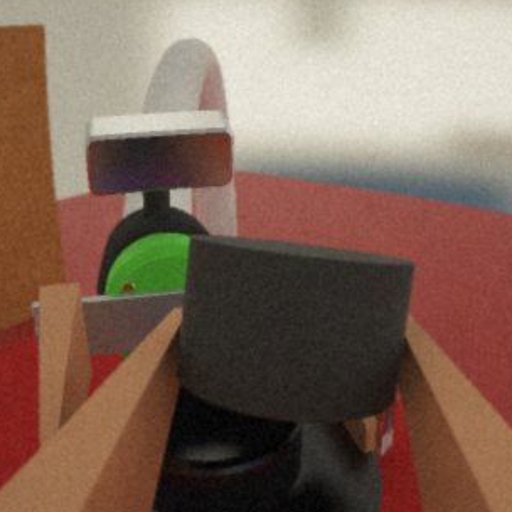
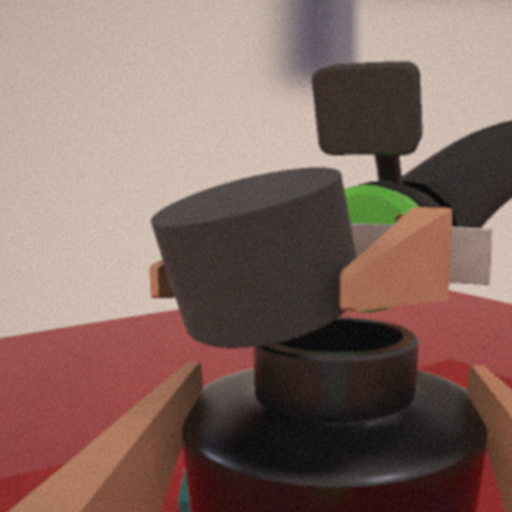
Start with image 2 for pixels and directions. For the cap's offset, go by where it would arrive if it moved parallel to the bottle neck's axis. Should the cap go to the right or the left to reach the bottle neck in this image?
The right
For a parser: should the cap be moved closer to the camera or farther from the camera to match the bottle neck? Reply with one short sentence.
It should be moved closer to the camera.
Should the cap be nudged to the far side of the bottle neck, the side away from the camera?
No
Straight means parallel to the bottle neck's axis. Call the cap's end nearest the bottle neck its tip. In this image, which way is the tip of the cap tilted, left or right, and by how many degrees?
Right, 12 degrees
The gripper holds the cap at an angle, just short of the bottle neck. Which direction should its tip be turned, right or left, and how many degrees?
Left, 12 degrees
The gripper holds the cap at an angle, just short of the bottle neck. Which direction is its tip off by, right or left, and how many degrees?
Right, 12 degrees
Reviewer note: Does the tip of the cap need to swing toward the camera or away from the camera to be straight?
The tip needs to swing 14° toward the camera.
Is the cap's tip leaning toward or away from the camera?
It's leaning away from the camera.
